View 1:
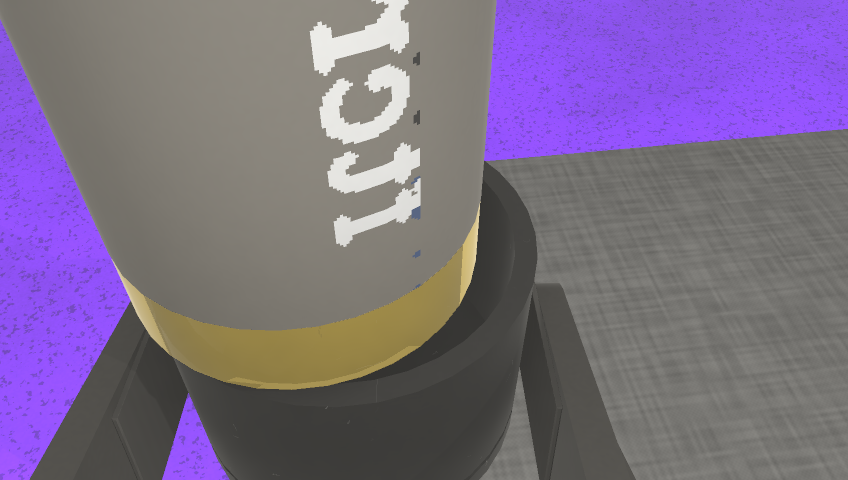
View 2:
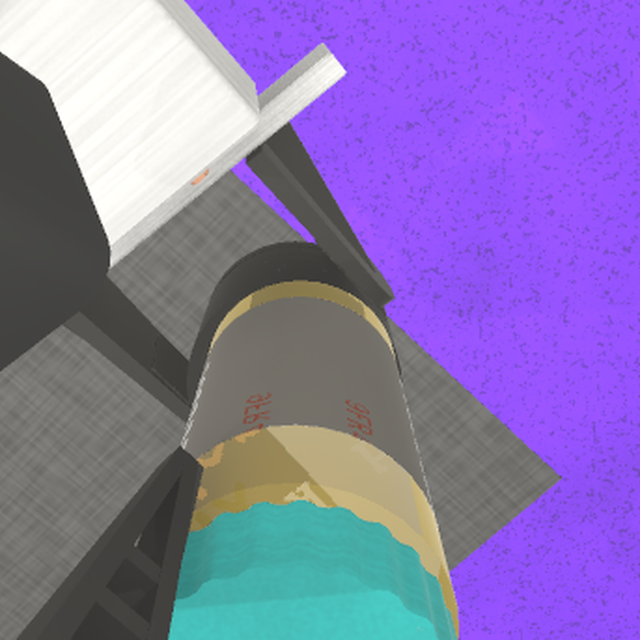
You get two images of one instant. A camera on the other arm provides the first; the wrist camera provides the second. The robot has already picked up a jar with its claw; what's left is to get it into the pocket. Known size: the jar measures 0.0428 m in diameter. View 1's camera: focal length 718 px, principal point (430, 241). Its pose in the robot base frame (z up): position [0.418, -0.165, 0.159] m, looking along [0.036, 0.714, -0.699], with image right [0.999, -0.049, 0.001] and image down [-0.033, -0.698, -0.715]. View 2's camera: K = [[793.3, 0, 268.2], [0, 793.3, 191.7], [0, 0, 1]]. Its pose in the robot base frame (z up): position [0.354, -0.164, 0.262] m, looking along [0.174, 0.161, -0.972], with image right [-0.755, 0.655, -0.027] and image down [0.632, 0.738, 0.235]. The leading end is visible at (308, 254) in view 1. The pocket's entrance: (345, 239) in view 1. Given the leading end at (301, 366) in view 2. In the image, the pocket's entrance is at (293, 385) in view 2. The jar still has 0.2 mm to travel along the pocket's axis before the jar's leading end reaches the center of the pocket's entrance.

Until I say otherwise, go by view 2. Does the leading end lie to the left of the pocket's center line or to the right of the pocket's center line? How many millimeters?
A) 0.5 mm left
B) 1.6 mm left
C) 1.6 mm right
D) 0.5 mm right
C

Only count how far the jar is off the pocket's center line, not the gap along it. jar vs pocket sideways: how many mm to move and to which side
1.6 mm, left

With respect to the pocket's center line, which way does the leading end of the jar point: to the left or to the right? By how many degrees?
0°

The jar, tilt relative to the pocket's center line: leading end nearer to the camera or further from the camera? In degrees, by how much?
0°

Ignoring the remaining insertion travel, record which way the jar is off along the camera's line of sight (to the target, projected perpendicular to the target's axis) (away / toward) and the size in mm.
Toward, 5.1 mm

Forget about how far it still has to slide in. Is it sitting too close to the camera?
Yes
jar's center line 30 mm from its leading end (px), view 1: (273, 46)
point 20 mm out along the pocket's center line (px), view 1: (331, 113)
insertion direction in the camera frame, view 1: [-0.01, 0.69, 0.72]
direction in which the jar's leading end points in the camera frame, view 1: [-0.01, 0.69, 0.72]
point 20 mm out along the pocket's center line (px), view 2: (291, 429)
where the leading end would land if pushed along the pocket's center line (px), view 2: (301, 365)
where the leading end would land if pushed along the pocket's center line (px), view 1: (308, 255)
